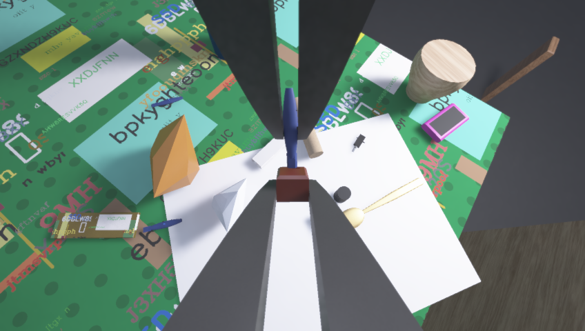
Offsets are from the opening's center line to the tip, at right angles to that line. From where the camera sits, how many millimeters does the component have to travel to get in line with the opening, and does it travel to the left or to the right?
2 mm, to the right
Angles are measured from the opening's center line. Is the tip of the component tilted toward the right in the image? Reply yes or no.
yes
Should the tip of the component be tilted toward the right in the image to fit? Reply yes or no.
no
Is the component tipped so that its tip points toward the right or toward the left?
Its tip points toward the right.
